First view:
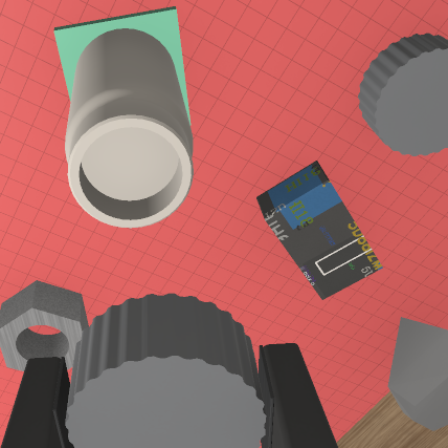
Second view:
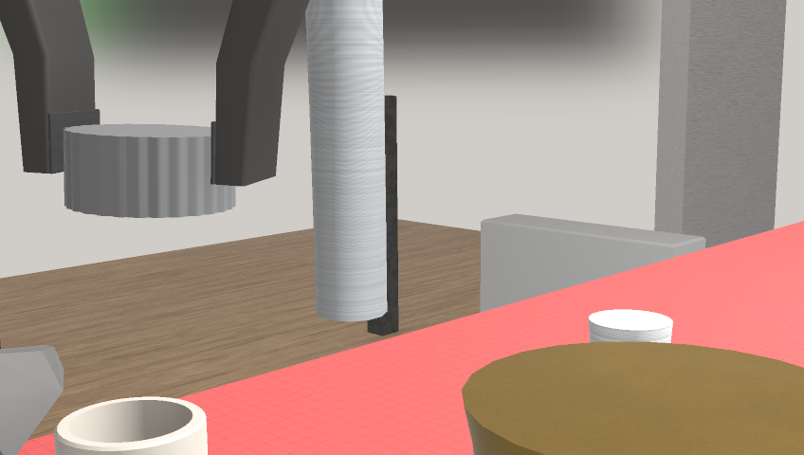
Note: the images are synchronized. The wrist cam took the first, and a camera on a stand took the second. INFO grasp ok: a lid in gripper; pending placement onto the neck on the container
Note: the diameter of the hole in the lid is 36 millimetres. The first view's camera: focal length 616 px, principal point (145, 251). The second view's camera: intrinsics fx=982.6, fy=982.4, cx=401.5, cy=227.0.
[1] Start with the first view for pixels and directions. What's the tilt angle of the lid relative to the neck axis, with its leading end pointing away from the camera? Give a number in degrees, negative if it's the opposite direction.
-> 0

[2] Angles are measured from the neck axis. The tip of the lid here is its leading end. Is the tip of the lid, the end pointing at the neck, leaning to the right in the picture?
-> Yes

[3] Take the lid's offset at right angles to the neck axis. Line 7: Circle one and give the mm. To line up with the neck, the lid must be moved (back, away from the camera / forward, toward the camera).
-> Forward, toward the camera, 24.2 mm

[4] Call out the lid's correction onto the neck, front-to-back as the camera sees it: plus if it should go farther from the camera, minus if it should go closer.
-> -24.2 mm
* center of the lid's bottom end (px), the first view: (163, 363)
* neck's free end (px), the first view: (130, 175)
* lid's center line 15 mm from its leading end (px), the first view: (165, 414)
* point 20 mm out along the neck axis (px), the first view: (133, 213)
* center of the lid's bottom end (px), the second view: (151, 204)
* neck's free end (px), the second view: (131, 420)
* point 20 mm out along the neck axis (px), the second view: (126, 337)
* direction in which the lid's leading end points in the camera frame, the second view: [-0.04, 0.98, 0.17]
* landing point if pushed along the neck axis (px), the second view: (160, 386)
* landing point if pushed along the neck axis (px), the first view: (152, 248)
